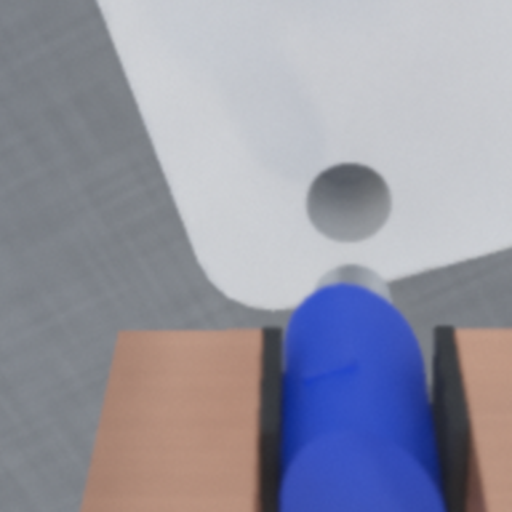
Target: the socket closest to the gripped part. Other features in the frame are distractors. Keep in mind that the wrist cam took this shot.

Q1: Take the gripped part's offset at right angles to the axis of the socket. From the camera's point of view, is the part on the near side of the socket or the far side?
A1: The far side.

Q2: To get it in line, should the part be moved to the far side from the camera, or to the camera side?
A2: To the camera side, 5.0 mm.

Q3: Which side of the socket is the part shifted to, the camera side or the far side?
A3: The far side, 5.0 mm.
